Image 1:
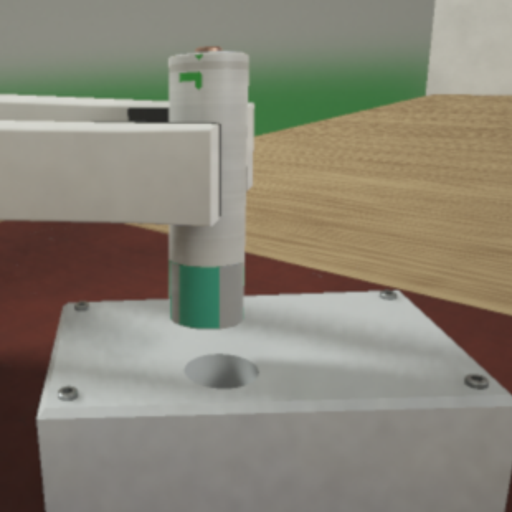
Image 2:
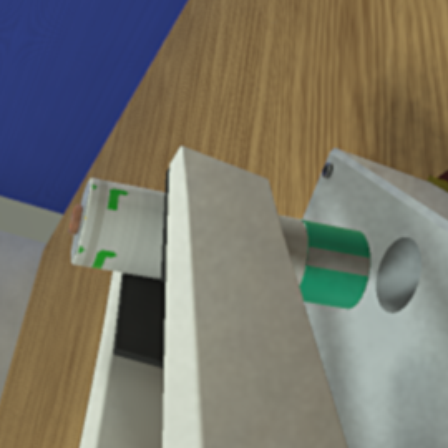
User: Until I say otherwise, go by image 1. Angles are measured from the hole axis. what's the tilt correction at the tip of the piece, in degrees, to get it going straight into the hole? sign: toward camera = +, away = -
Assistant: -7°

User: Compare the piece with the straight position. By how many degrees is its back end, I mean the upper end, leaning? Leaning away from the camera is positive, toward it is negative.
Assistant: +7°

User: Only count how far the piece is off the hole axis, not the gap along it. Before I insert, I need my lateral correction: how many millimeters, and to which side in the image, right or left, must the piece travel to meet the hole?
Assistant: 3.0 mm, right

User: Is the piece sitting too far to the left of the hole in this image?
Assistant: Yes
